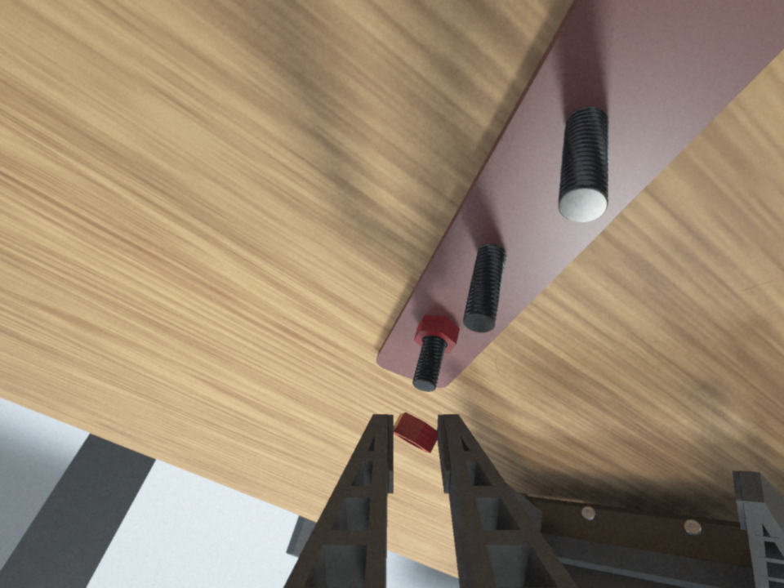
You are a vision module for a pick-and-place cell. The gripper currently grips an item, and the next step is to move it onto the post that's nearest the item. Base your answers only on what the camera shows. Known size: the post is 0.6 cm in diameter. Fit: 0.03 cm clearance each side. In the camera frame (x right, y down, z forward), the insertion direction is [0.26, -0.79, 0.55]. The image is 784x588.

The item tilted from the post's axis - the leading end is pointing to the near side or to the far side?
Near side
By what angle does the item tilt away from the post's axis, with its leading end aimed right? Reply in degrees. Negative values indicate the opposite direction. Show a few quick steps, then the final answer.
Leading end at (420, 422)
10 mm back along its center line: (399, 461)
If it were straight, that would be at (410, 464)
The difference has a component of 10.9 px left
At about 4.47 px/mm, that's 10.9 / 4.47 = 2.4 mm
Its back end leans asin(2.4 / 10) = 14° that way, so its leading end points right
Answer: 14
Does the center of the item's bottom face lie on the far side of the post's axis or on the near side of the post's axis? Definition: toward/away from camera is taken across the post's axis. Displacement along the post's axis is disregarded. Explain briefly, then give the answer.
Leading end at (420, 422), post at (423, 386)
Gap along the axis ≈ 7.3 mm
Pushed straight on, it lands at (427, 394)
Its miss has a component of 7.2 px to the far side
Scale that way ≈ 1.76 px/mm
Offset = 7.2 / 1.76 = 4.1 mm
Answer: Far side
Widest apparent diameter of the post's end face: 25 px
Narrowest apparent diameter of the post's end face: 10 px
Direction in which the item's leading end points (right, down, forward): [0.49, -0.82, 0.30]
